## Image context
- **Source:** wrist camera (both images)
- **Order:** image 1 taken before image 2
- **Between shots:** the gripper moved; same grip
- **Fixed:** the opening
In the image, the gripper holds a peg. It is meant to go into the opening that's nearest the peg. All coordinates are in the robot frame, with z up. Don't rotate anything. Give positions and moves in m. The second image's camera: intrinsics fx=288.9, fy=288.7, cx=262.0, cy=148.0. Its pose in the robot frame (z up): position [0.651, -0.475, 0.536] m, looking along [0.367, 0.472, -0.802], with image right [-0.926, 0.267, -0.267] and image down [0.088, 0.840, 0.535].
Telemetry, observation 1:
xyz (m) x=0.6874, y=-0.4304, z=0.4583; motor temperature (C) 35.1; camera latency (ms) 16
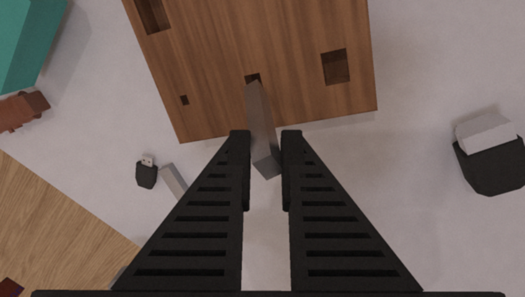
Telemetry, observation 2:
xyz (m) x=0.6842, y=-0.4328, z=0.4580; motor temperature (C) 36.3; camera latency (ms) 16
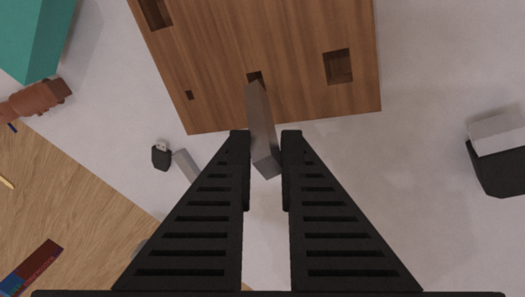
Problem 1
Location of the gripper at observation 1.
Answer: x=0.6874, y=-0.4304, z=0.4583
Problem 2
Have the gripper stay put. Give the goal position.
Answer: x=0.6842, y=-0.4328, z=0.4580
